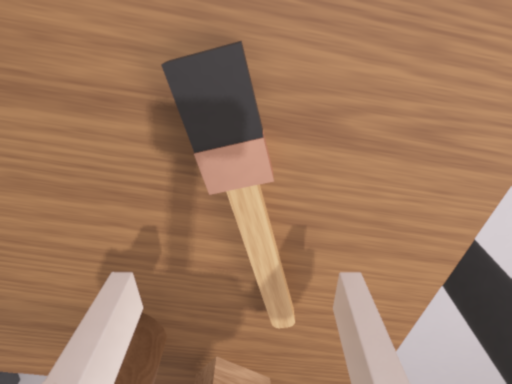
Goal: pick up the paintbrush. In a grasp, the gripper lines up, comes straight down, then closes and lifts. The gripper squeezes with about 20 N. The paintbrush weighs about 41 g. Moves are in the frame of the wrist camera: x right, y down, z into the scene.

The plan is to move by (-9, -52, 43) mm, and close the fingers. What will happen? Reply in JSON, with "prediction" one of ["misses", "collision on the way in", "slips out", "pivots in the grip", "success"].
{"prediction": "success"}
